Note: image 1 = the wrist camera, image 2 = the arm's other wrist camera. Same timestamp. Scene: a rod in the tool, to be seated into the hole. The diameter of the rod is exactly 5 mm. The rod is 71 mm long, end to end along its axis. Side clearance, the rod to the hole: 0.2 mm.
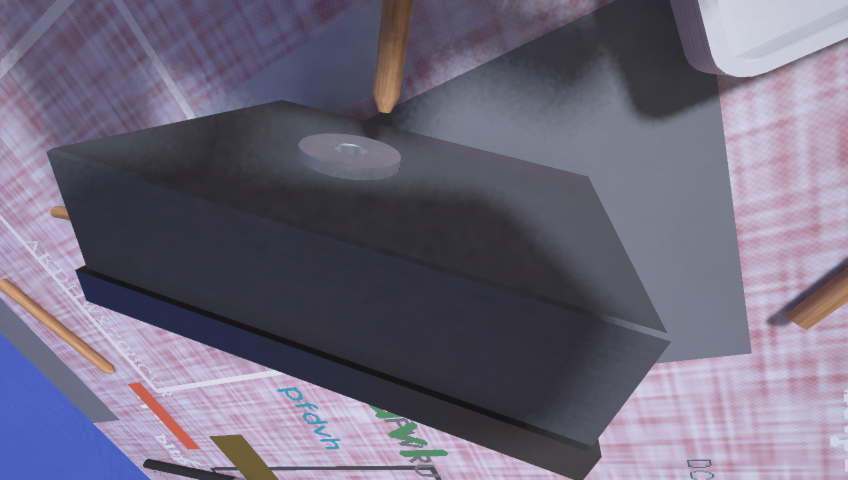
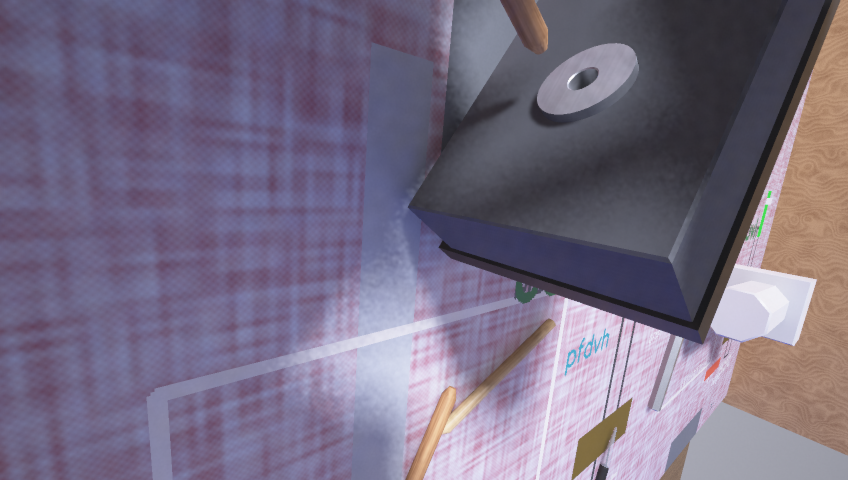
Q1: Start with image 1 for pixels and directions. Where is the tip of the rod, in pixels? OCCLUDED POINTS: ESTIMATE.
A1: [384, 111]

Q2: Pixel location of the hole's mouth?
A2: [351, 149]

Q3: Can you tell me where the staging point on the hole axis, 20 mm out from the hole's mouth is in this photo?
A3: [362, 22]

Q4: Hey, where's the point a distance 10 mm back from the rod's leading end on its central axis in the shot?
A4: [391, 53]

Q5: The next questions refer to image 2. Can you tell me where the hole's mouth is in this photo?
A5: [582, 78]

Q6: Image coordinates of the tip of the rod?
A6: [541, 50]

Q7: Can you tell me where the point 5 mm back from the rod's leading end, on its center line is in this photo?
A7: [531, 29]

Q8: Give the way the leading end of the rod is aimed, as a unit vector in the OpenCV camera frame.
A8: [0.62, 0.51, 0.60]

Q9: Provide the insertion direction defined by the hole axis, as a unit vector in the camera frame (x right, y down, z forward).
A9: [0.60, 0.51, 0.61]

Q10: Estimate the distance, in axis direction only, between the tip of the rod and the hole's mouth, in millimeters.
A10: 6.2

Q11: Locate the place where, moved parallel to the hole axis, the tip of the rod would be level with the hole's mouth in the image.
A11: [553, 74]

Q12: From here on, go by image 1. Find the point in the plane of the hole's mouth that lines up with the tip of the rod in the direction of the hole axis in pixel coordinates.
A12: [380, 143]

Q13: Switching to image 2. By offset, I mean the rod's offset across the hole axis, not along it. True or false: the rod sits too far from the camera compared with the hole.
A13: True

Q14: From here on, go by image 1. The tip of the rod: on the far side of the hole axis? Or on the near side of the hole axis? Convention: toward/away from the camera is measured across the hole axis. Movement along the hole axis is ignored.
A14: Far side

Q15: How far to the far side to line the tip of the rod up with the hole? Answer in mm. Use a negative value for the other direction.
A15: -6.3
